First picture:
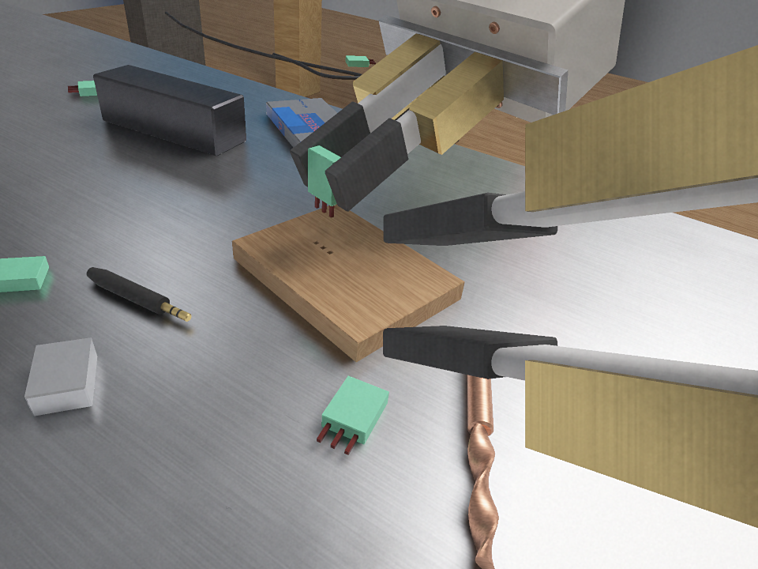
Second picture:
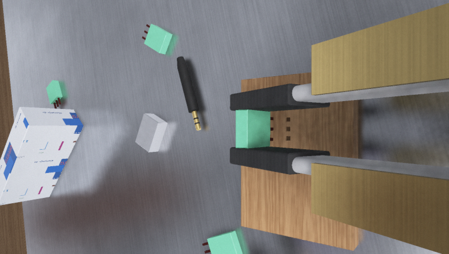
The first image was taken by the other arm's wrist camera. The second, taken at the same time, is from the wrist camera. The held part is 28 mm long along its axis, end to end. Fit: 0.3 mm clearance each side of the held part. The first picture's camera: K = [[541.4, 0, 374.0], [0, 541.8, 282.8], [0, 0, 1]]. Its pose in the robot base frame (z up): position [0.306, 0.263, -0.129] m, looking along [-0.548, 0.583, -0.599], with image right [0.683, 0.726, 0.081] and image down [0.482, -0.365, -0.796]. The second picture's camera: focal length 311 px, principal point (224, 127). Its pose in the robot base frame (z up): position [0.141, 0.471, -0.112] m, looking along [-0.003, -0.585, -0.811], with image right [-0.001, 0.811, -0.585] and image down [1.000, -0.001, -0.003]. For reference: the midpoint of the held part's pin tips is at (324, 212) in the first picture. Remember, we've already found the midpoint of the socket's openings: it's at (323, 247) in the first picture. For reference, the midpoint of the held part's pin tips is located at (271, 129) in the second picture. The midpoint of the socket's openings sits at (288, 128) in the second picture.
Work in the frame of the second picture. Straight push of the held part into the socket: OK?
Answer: Yes. It's lined up and straight, so slide it straight in.
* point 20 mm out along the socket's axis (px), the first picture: (324, 209)
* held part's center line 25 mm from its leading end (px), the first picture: (325, 160)
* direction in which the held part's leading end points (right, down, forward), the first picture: [-0.08, 0.80, 0.60]
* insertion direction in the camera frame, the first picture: [-0.08, 0.80, 0.60]
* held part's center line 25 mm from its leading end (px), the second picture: (245, 128)
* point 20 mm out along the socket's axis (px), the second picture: (271, 128)
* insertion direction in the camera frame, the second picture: [0.59, 0.00, 0.81]
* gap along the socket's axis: 18.9 mm
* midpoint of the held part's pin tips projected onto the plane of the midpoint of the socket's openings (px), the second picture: (288, 129)
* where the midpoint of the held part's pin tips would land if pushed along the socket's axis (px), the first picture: (323, 247)
